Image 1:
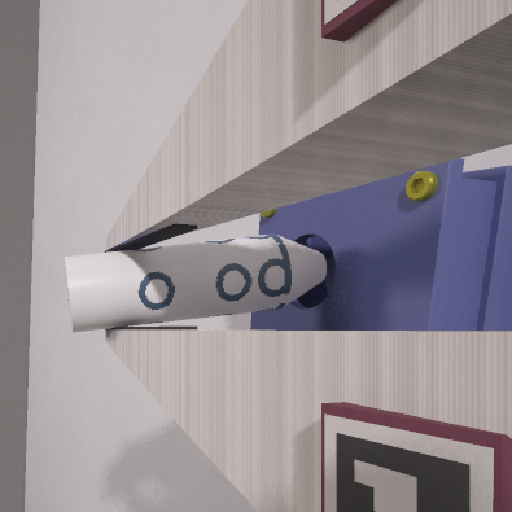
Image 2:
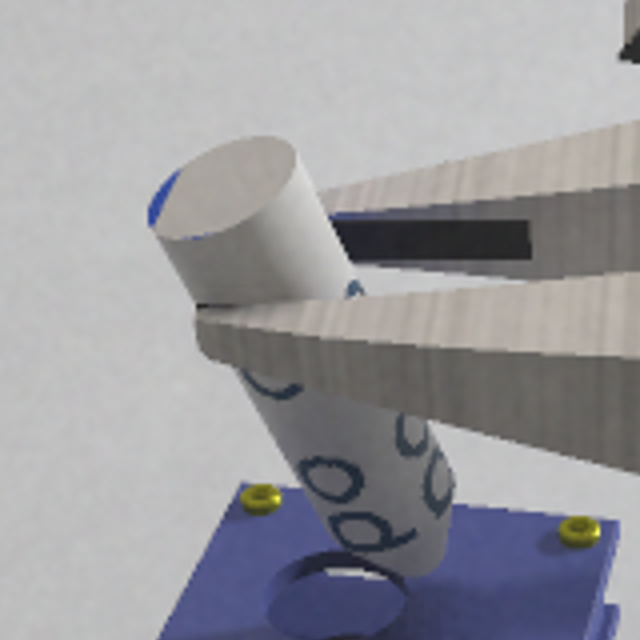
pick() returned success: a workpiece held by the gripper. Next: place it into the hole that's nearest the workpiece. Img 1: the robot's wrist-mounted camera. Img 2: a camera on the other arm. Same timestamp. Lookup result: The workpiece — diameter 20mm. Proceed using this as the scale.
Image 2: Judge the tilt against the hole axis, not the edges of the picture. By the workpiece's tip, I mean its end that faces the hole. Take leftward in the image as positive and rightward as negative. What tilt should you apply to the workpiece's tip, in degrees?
17°

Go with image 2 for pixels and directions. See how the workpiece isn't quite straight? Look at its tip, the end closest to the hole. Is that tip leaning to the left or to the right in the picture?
Right

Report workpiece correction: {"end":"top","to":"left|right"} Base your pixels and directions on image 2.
{"end":"top","to":"right"}

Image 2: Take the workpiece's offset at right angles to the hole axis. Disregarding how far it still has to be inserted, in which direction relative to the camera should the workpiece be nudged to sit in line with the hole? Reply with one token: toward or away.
away

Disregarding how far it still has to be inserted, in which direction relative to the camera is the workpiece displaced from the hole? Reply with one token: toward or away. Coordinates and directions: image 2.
toward

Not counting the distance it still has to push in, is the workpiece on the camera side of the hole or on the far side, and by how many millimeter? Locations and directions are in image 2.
On the camera side, 3 mm.

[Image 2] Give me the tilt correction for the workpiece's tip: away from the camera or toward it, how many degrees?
Toward the camera, 3°

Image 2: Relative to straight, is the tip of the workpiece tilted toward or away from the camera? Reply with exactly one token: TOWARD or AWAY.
AWAY

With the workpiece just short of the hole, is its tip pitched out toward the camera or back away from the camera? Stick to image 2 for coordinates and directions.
Back away from the camera

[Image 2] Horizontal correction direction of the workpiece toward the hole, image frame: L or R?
L

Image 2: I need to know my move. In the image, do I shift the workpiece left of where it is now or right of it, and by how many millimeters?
Left of it, 13 mm

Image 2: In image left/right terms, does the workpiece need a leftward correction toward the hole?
Yes
